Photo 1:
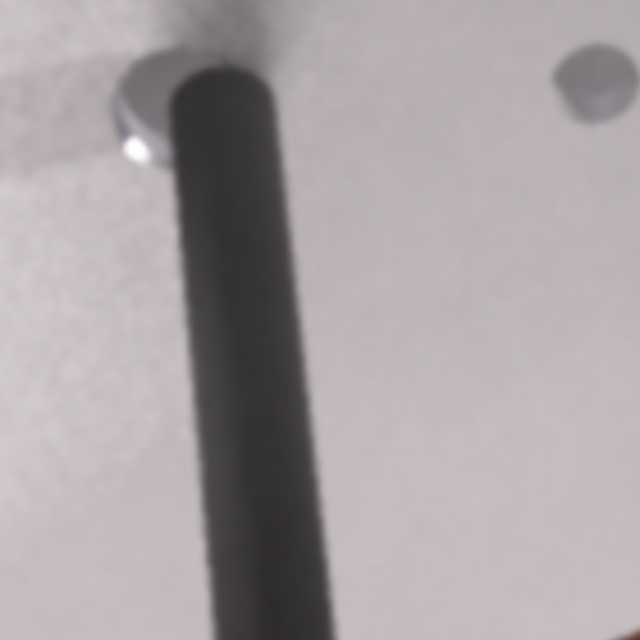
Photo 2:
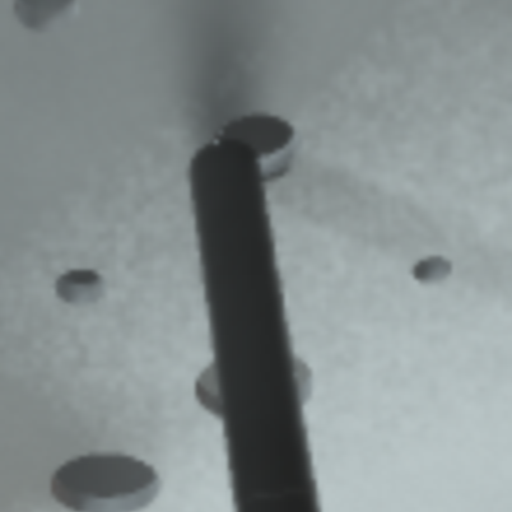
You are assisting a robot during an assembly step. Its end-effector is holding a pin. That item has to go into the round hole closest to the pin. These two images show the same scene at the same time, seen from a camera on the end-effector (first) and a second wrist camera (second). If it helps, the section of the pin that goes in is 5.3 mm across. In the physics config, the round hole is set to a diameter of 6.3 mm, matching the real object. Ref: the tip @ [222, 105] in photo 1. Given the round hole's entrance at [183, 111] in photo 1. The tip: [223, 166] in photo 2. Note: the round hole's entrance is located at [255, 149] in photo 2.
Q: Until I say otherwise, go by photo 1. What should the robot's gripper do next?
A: Swing the pin's tail end 4 deg to the left and 8 deg toward the viewer, pivoting on its tip. Shift the pin 2 mm to the left and 2 mm away from the viewer. Then guide it straight in.
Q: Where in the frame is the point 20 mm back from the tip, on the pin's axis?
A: [253, 423]
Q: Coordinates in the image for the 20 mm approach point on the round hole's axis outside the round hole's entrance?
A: [180, 375]
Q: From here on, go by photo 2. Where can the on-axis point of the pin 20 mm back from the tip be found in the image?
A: [252, 351]
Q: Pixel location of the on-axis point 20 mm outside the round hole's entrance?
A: [268, 362]
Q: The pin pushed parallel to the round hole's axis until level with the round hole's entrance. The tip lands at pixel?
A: [222, 147]
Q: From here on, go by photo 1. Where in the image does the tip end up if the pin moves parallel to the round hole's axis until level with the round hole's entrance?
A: [221, 82]
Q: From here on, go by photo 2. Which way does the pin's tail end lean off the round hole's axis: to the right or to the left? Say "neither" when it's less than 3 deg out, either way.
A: Right
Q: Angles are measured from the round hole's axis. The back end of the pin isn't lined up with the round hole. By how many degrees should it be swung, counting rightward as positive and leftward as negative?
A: -4°
